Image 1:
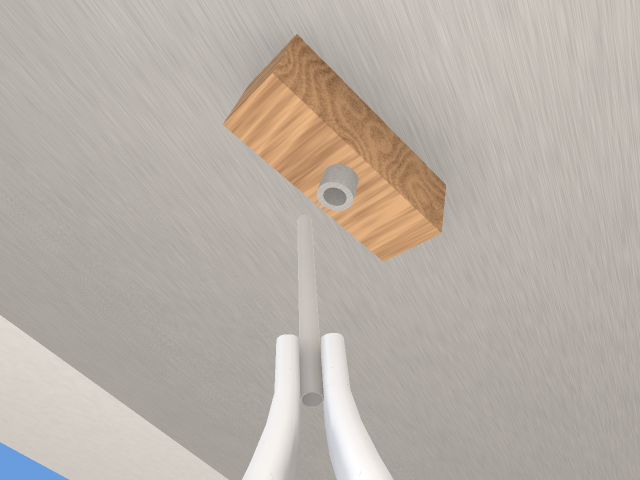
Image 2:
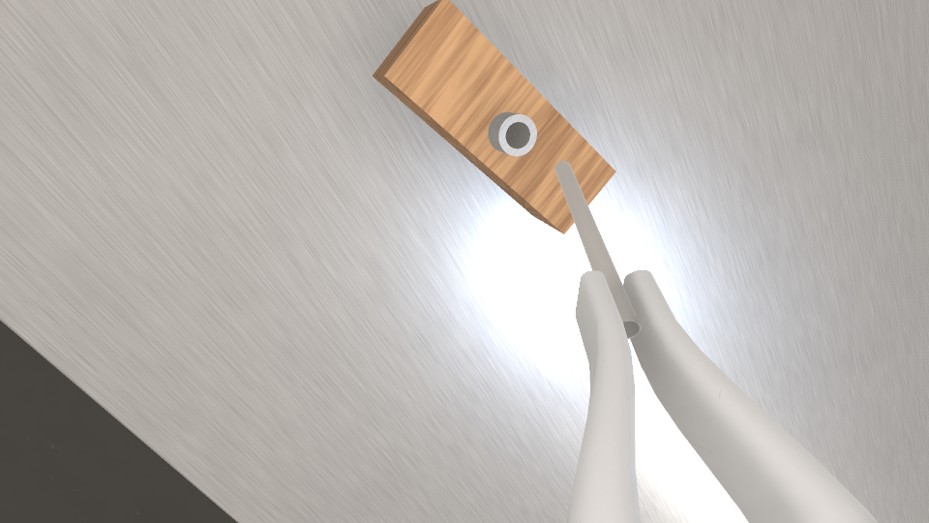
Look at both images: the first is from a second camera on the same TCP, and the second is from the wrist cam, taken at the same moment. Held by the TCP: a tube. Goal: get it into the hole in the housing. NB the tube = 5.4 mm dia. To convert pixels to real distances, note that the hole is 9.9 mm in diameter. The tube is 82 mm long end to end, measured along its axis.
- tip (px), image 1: (304, 221)
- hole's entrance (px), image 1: (334, 196)
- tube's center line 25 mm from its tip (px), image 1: (306, 259)
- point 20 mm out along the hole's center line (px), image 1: (323, 230)
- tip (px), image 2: (562, 168)
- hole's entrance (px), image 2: (518, 135)
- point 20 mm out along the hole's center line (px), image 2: (540, 141)
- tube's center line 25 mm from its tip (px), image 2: (576, 203)
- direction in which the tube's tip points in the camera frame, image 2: [-0.02, -0.57, 0.82]
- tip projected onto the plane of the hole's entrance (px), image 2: (532, 157)
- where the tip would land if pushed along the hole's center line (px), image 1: (320, 178)
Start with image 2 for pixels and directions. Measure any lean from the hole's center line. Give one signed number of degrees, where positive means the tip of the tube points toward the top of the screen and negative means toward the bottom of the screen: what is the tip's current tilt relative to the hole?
19
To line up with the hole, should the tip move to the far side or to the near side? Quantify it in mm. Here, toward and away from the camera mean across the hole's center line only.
9 mm to the near side
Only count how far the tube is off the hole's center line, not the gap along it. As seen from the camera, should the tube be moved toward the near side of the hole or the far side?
near
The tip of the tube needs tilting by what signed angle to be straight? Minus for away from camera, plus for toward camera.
+11°
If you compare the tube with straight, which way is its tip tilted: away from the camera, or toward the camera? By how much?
Away from the camera, 11 degrees
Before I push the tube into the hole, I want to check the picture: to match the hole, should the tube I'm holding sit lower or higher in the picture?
higher
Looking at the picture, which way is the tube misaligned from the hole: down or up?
Down
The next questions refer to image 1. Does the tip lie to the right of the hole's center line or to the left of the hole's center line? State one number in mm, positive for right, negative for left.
-8
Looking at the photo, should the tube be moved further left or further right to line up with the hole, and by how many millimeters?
Further right, 8 mm
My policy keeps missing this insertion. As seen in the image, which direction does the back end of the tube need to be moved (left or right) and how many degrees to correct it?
Left, 12 degrees
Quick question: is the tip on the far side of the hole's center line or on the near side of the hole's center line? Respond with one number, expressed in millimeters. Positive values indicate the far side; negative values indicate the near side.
-7
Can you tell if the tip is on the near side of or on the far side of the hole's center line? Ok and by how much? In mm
7 mm to the near side
